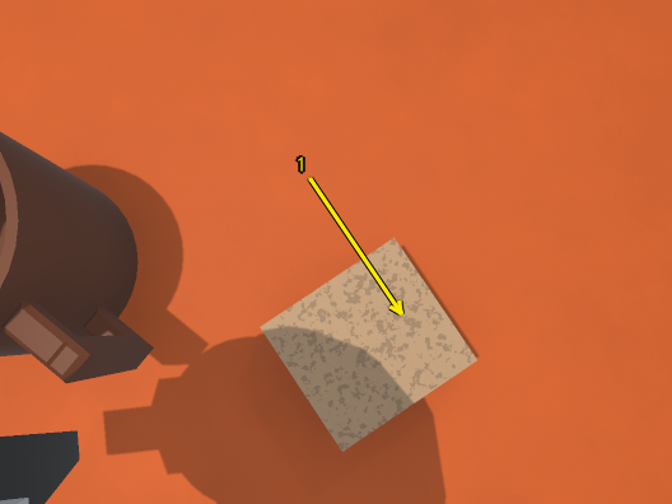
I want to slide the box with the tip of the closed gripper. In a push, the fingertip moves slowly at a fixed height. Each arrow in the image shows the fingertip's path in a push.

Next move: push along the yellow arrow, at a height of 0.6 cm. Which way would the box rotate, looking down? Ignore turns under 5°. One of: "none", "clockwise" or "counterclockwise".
clockwise
